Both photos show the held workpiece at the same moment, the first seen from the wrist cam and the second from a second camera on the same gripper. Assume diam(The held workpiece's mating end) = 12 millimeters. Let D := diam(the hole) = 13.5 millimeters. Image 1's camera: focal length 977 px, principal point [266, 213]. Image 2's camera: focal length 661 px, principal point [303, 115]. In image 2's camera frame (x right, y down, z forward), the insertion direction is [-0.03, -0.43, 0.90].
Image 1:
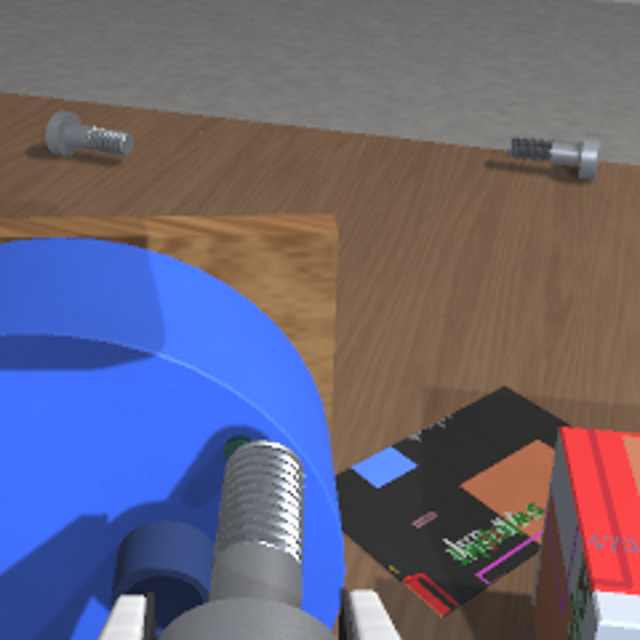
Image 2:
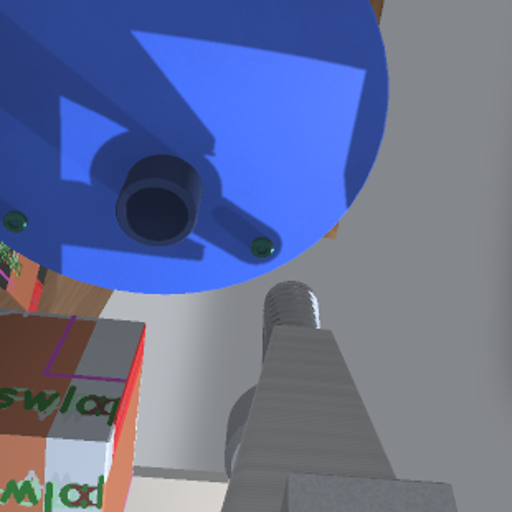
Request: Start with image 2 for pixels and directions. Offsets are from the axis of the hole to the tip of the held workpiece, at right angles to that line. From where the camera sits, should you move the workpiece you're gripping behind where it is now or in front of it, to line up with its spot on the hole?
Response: In front
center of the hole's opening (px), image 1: [162, 606]
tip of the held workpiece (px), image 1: [264, 470]
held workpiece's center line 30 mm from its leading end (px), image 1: [252, 637]
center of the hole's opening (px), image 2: [156, 214]
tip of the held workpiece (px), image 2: [290, 302]
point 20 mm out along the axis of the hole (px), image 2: [137, 276]
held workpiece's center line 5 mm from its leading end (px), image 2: [291, 316]
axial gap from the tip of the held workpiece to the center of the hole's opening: 4 mm
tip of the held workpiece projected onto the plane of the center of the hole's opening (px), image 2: [290, 291]
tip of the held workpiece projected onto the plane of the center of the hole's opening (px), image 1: [264, 454]

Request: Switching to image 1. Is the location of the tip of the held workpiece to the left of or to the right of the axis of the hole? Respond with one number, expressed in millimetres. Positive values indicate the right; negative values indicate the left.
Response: 15
